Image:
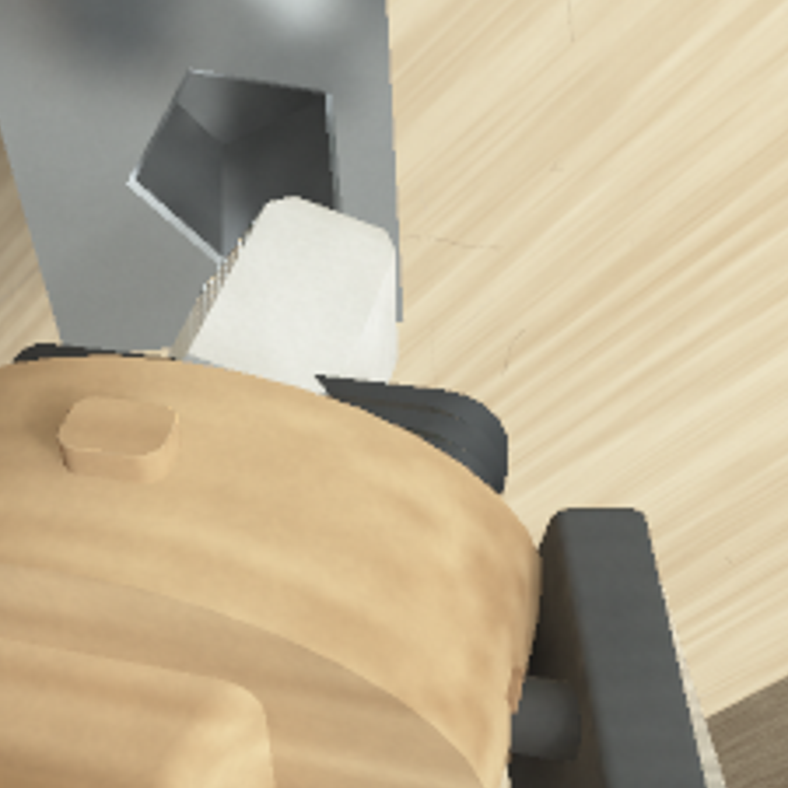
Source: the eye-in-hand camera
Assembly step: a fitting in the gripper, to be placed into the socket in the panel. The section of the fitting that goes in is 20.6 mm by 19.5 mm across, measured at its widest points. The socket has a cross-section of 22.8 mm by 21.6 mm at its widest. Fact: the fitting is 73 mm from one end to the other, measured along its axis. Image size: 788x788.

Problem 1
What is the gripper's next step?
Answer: Tilt the fitting's tail end 18 degrees right, pivoting on its tip. Move the fitting 8 mm left. Then push it straight in.
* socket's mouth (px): (242, 169)
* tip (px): (323, 266)
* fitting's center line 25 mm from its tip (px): (249, 426)
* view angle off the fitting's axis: 37 degrees
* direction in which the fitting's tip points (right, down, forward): [0.31, -0.72, 0.62]
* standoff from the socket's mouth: 18 mm
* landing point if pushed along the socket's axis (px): (314, 167)
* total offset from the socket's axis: 8 mm
